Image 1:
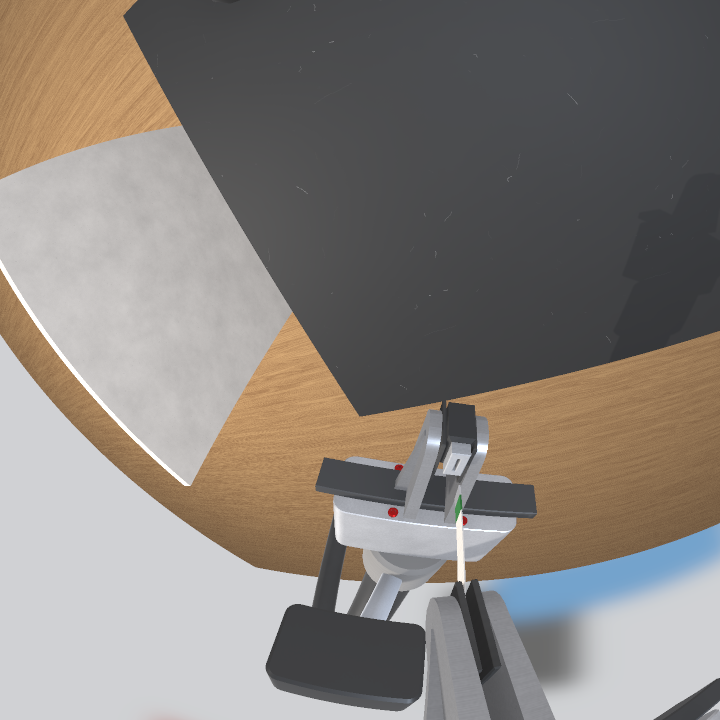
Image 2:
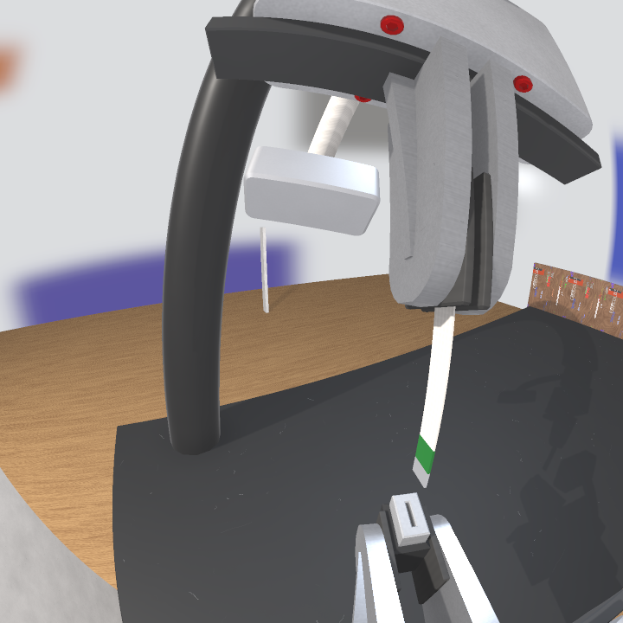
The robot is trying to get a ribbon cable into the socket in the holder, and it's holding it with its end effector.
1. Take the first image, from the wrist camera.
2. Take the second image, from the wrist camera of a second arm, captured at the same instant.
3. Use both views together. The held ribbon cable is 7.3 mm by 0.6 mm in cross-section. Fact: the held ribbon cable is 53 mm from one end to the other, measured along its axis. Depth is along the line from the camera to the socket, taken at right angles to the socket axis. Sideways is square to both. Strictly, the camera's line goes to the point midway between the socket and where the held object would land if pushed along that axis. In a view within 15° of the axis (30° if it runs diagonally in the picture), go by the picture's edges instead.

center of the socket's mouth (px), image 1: [456, 465]
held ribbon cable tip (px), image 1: [457, 492]
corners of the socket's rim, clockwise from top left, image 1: [457, 459], [460, 459], [455, 471], [452, 471]
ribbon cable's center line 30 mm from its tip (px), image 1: [461, 573]
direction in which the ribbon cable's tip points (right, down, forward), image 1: [0.15, -0.47, 0.87]
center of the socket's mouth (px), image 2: [410, 513]
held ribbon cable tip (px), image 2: [419, 478]
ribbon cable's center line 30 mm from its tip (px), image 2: [440, 352]
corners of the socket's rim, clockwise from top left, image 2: [405, 502], [409, 501], [416, 525], [412, 526]
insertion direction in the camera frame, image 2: [0.00, 0.95, 0.32]
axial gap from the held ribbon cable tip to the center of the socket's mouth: 12.0 mm
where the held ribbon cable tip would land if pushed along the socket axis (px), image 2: [408, 506]
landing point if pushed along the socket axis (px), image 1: [457, 462]
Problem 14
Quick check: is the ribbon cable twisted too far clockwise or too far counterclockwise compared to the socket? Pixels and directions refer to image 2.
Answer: counterclockwise
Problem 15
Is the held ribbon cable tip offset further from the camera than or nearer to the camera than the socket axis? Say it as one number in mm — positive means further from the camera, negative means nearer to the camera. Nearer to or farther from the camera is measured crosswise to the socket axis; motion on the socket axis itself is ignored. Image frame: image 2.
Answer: 1.9
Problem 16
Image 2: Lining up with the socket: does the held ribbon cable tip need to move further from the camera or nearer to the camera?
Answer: nearer
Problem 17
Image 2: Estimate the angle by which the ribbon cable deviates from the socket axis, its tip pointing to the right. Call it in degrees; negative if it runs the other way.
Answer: 5
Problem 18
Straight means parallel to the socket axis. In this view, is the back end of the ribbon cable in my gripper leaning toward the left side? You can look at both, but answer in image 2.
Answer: Yes
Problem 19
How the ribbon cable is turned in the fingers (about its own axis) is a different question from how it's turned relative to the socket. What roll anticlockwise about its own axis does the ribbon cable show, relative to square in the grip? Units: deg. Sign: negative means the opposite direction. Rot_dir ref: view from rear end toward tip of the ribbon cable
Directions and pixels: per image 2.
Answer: 0
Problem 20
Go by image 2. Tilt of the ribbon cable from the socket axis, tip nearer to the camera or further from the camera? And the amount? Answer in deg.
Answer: nearer, 10°
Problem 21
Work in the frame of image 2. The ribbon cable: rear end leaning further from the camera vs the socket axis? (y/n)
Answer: yes
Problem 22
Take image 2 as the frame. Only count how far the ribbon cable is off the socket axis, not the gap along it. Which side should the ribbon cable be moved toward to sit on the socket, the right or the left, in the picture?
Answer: right
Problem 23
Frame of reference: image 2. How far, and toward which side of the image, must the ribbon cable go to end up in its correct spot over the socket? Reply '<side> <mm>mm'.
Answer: right 1.3mm
